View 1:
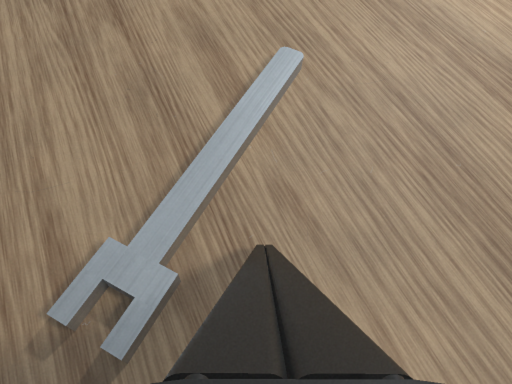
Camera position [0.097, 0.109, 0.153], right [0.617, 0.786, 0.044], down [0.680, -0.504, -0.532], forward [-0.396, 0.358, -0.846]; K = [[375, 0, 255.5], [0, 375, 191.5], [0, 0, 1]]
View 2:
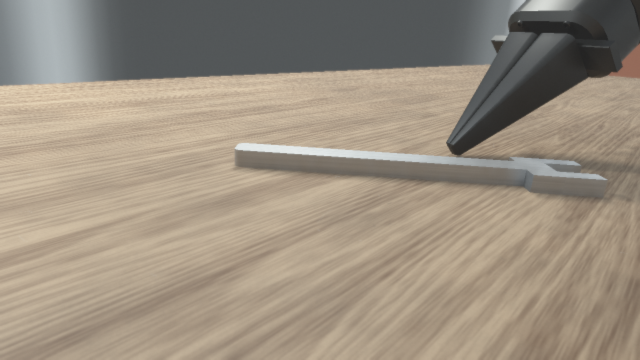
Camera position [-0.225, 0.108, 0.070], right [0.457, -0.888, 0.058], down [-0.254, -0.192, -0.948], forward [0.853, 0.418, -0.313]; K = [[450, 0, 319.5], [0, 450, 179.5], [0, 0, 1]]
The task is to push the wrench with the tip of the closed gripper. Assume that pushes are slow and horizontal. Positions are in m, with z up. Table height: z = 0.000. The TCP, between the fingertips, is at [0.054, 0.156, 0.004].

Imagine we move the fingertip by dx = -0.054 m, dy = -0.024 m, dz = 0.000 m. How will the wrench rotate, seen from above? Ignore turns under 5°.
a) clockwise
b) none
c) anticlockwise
a
